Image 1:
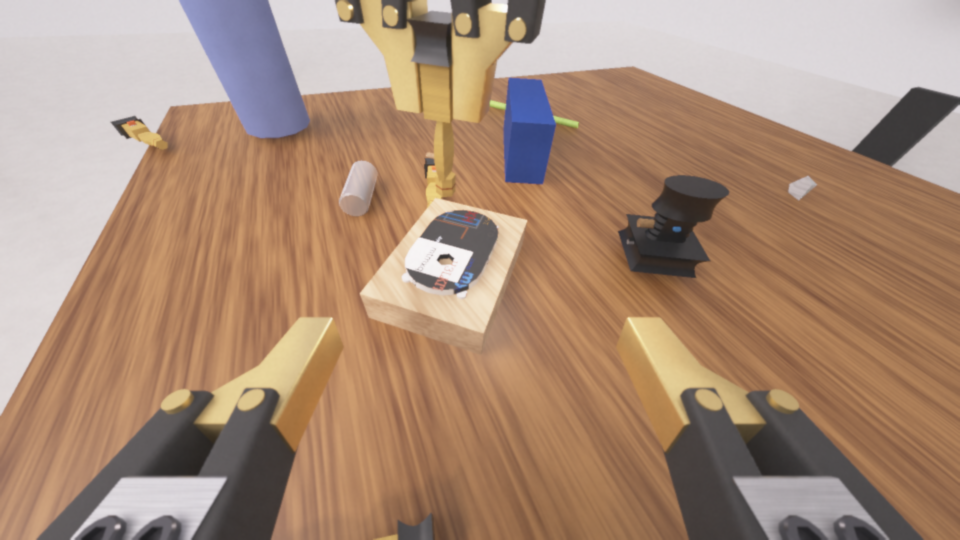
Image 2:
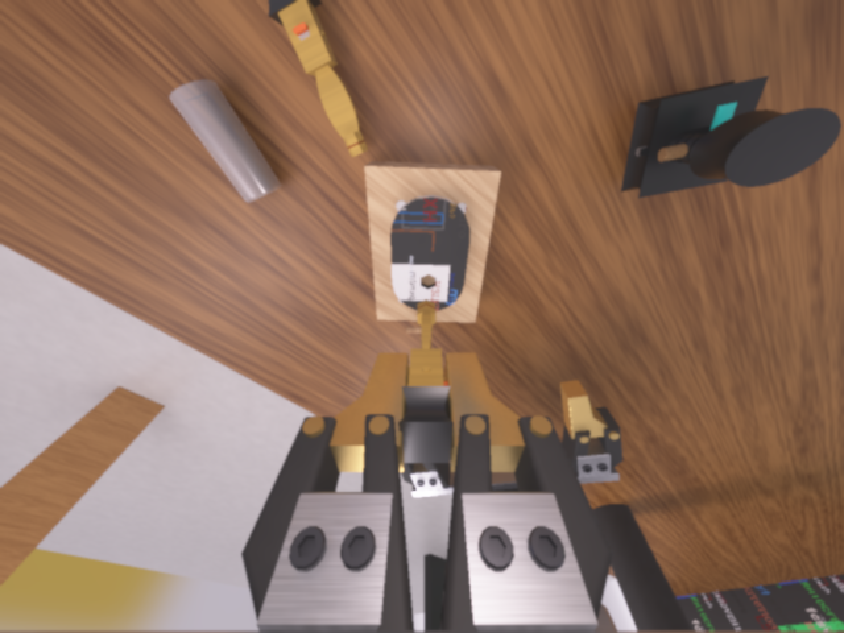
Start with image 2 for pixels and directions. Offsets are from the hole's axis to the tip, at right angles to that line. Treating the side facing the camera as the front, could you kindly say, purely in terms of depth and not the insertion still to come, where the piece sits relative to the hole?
In front of it
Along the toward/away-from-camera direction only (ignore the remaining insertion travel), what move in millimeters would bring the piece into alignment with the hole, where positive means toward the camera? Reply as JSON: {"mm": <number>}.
{"mm": -6.8}
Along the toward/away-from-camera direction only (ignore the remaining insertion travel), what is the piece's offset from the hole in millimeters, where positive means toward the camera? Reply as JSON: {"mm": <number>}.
{"mm": 6.8}
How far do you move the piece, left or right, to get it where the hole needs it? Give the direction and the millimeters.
1.0 mm right
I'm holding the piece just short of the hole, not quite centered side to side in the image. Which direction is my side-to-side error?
Leftward.
